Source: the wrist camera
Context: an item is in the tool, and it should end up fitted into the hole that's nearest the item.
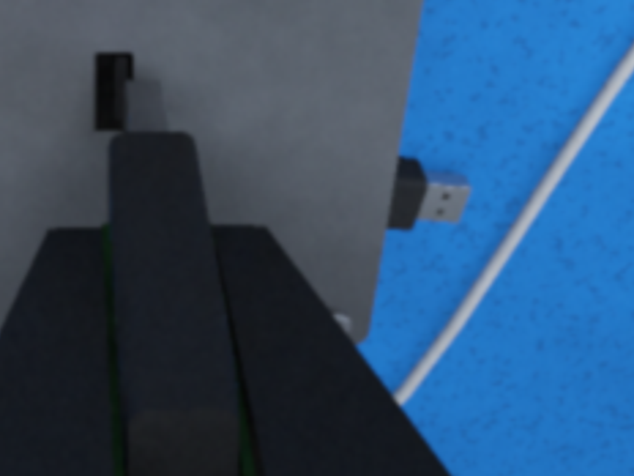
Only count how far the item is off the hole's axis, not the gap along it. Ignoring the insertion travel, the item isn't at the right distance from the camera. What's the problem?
It's too far from the camera.
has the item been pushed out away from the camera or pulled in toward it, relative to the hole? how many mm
pushed out away from the camera, 1.8 mm
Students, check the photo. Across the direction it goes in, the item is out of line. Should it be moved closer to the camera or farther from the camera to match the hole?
Closer
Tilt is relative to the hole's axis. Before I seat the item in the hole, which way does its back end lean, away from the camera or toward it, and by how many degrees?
Toward the camera, by 5.5 degrees.
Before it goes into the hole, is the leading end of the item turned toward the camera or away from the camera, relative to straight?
away
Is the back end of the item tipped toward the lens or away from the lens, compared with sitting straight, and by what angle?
Toward the lens, 5.5°
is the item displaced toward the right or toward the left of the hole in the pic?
toward the right
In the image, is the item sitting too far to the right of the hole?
Yes
